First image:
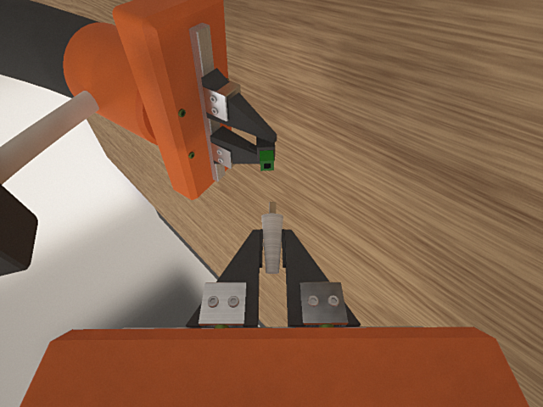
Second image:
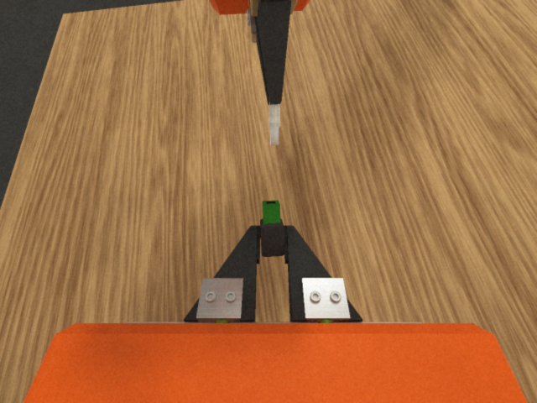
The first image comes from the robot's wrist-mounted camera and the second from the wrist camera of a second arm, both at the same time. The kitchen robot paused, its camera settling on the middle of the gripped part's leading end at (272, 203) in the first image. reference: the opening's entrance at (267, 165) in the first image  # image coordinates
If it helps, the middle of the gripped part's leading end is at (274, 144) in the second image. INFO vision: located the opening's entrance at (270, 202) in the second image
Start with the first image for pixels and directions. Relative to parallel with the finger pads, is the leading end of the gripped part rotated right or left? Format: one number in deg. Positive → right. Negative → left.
+1
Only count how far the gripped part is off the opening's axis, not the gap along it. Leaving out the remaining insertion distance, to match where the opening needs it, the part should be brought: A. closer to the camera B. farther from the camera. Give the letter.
A
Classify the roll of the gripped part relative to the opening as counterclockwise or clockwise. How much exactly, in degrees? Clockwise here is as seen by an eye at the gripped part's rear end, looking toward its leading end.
Hard to tell from this view: somewhere between 20 degrees clockwise and 17 degrees counterclockwise. A closer look or another angle would help.
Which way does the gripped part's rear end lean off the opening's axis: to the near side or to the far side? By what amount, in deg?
1 degree to the far side
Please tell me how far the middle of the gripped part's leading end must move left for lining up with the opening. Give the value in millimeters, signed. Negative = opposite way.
+0.7
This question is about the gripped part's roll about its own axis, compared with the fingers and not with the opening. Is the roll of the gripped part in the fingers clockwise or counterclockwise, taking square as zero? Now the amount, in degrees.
Can't tell exactly from this view: somewhere between 6 degrees clockwise and 30 degrees counterclockwise. A closer look or another angle would help.
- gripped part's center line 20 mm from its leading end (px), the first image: (272, 236)
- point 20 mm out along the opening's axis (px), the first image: (269, 191)
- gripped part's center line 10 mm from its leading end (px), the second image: (274, 122)
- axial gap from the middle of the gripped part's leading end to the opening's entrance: 27.0 mm
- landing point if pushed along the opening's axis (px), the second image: (276, 201)
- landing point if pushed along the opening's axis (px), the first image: (268, 169)
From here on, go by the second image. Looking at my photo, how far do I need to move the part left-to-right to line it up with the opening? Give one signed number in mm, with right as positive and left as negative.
-2.6 mm
